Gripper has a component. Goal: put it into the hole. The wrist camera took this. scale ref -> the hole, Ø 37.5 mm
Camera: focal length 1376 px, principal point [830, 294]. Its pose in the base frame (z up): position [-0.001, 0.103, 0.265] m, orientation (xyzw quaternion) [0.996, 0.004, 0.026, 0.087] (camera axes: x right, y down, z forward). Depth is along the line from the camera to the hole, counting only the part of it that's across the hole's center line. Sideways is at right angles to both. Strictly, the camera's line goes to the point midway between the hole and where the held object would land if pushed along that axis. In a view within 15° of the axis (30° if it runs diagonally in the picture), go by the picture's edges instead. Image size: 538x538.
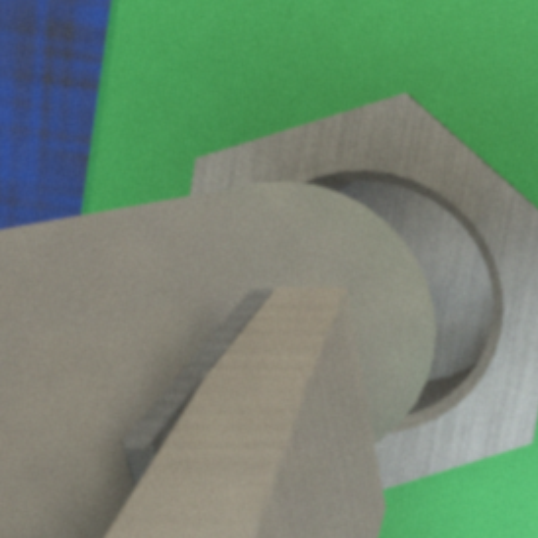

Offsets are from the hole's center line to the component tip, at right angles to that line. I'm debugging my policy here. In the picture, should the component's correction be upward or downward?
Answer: Downward
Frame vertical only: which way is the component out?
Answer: Toward the top
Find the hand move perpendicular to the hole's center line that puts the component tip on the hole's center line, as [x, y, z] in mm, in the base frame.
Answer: [0.2, -3.4, 0.0]
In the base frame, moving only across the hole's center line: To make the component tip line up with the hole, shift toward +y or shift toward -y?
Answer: -y
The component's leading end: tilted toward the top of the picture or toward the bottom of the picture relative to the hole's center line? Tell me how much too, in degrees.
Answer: Down, 3°
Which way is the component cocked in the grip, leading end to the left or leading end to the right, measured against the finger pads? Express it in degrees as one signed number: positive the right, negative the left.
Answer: 0
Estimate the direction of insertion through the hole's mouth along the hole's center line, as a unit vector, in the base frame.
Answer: [0.00, 0.00, -1.00]
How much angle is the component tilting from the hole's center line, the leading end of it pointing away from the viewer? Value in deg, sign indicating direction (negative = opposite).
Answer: -2
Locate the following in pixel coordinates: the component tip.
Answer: [291, 325]
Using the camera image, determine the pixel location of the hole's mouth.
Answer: [367, 304]
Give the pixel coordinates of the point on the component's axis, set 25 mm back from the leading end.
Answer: [204, 365]
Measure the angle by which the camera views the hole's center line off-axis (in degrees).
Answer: 19°
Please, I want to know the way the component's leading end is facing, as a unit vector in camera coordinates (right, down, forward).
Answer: [0.00, -0.15, 0.99]
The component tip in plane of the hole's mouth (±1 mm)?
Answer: No
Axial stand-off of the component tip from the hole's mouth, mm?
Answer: 34.0 mm
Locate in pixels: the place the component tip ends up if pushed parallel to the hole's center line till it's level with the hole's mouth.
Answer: [365, 282]
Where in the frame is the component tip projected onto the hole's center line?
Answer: [294, 351]
